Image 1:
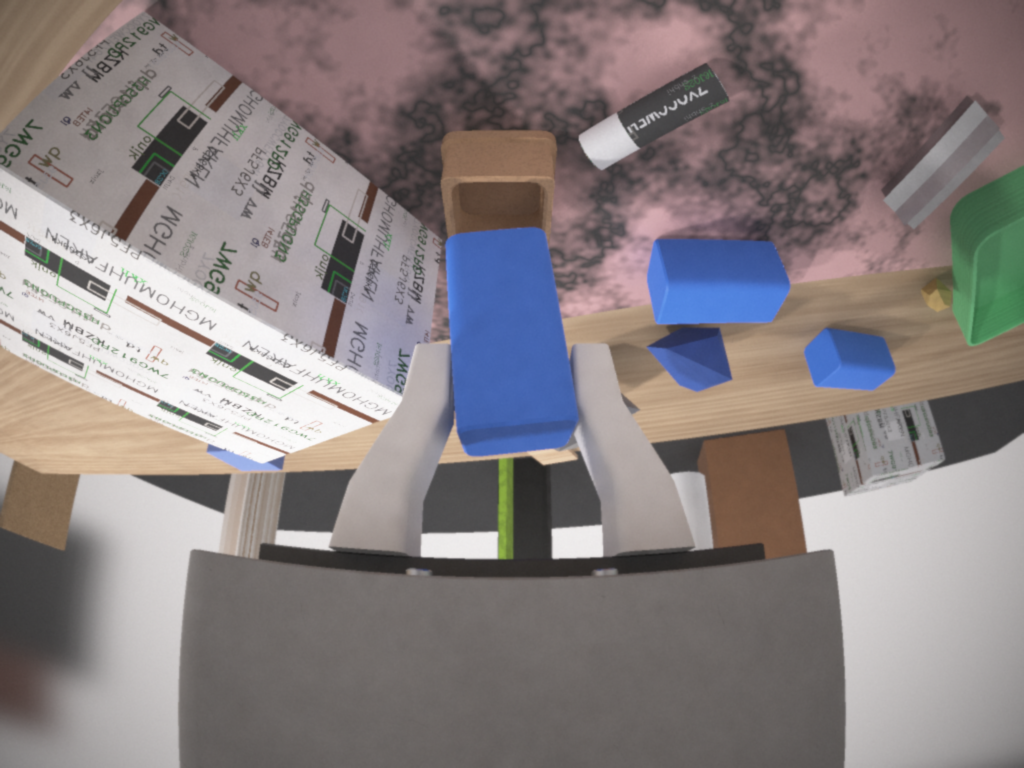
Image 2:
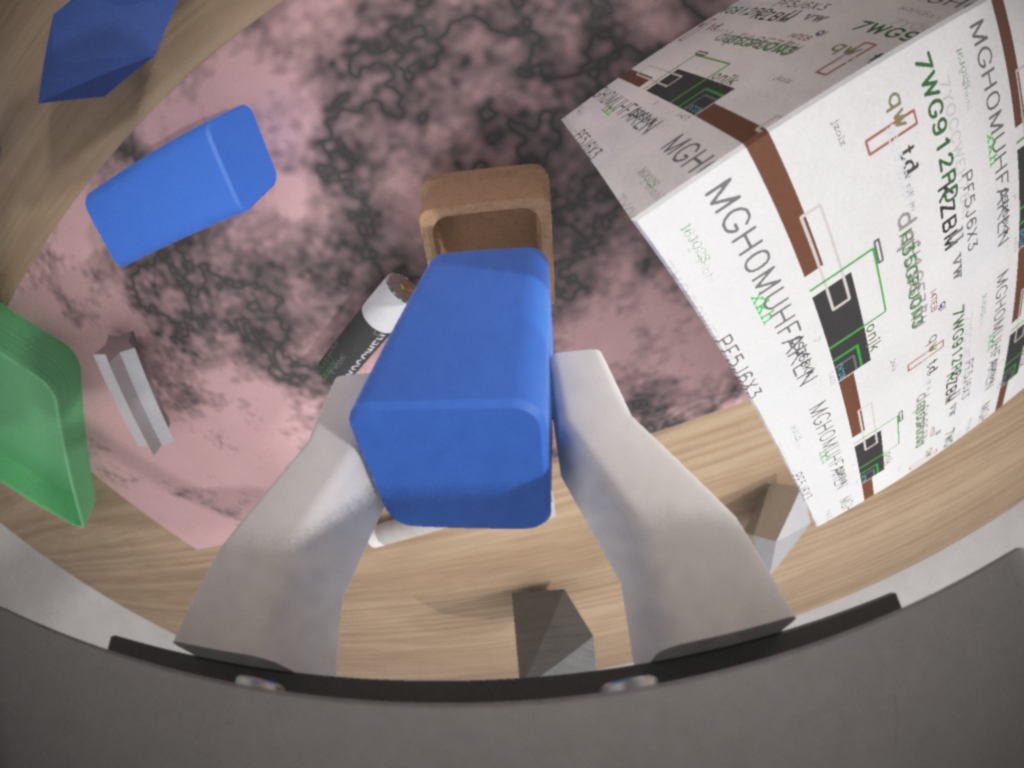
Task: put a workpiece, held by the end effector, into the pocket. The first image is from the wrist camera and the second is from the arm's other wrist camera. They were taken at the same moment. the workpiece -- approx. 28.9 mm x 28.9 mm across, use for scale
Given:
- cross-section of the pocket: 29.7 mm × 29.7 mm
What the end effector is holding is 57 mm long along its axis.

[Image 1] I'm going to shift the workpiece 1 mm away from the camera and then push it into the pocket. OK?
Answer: Not yet. Swing the workpiece's tail end 7 degrees left and 6 degrees towards the camera, pivoting on its tip. Then make that move, and push it straight in.
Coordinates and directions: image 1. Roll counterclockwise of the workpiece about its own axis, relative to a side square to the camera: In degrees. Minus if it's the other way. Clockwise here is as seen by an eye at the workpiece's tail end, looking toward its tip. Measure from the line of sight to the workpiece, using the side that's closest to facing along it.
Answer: -3
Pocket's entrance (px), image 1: x=498, y=218
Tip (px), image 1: x=496, y=258
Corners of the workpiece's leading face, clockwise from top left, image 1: x=447, y=234, x=543, y=226, x=538, y=280, x=456, y=287
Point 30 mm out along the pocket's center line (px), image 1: x=496, y=286
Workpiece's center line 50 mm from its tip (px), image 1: x=514, y=416
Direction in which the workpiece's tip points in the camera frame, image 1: [-0.11, -0.92, 0.37]
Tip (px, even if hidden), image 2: x=492, y=302
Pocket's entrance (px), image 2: x=490, y=261
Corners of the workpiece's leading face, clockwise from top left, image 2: x=430, y=256, x=544, y=248, x=550, y=346, x=448, y=350
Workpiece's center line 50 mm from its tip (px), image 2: x=460, y=446
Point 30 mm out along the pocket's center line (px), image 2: x=492, y=323
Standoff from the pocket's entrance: 20 mm
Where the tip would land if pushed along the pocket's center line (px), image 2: x=491, y=264
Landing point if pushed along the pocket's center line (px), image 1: x=497, y=216
